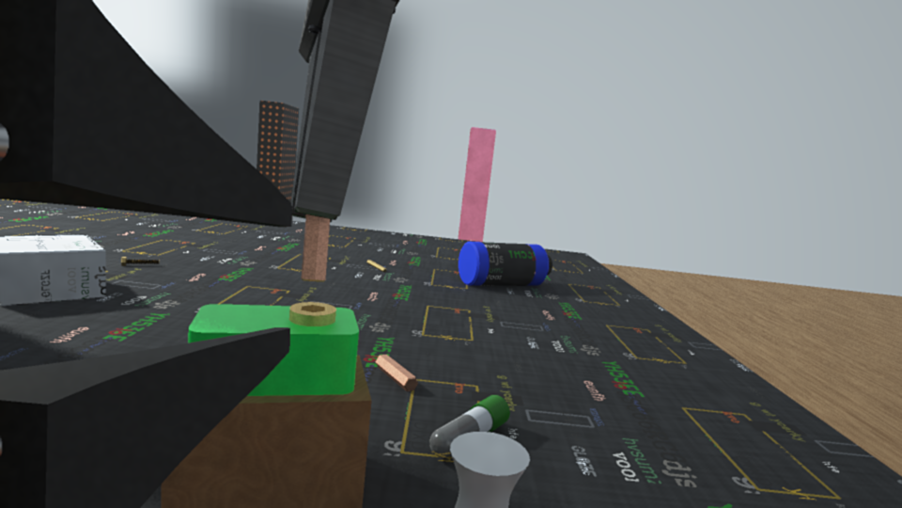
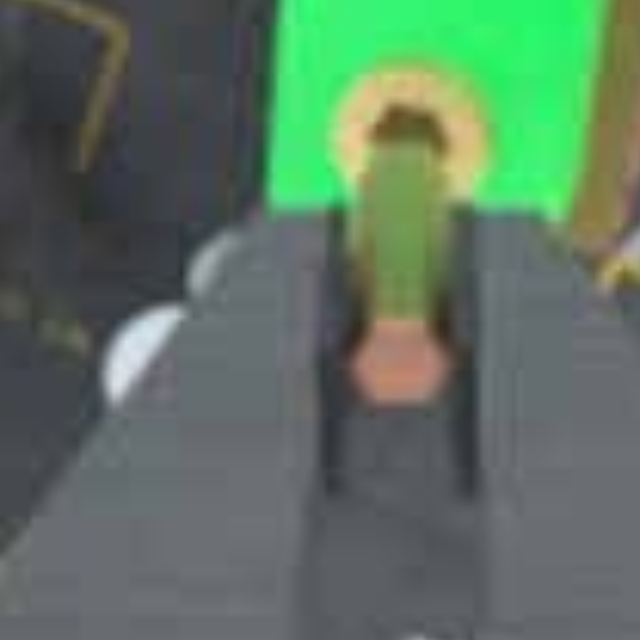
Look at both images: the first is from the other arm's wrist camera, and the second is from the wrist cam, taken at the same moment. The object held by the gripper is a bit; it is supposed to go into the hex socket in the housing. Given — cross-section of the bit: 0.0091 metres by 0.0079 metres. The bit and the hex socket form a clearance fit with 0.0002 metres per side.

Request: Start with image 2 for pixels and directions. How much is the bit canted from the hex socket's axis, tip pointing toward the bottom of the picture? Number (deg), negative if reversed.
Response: -2
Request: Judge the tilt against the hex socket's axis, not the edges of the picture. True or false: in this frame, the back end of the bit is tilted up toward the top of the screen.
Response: False
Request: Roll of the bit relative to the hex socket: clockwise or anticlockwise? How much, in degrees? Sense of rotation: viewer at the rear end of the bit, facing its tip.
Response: anticlockwise, 6°
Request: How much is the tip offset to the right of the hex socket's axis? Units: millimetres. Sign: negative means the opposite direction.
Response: 1.9
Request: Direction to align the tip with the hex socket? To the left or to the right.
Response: left
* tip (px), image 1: [313, 281]
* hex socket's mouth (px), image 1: [313, 308]
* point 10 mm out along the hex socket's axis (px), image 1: [315, 281]
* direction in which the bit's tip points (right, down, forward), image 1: [-0.06, 1.00, -0.06]
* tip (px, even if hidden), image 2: [404, 176]
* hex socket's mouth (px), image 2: [409, 143]
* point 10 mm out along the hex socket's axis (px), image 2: [384, 180]
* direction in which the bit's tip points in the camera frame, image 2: [0.00, -0.49, 0.87]
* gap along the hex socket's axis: 9.6 mm
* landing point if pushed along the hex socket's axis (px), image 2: [427, 140]
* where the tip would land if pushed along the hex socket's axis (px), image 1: [311, 307]
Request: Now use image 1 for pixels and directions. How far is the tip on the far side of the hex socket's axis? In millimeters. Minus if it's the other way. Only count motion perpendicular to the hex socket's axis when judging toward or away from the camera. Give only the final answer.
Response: 1.8
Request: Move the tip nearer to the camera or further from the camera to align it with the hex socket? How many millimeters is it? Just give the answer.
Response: nearer, 1.8 mm
